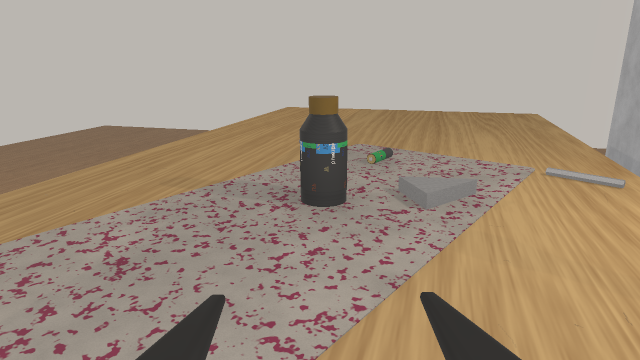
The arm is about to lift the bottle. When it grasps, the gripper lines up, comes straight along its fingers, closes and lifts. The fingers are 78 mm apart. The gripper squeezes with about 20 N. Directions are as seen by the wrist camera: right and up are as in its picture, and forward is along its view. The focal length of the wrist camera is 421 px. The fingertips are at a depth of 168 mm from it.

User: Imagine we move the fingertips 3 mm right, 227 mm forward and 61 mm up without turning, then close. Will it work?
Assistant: No.

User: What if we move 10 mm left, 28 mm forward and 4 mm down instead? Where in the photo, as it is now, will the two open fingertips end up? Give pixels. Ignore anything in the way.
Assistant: [217, 291] and [385, 289]

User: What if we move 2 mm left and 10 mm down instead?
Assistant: [219, 324] and [414, 321]

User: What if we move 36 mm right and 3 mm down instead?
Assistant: [316, 307] and [510, 304]

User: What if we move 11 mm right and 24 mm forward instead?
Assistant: [261, 283] and [431, 281]
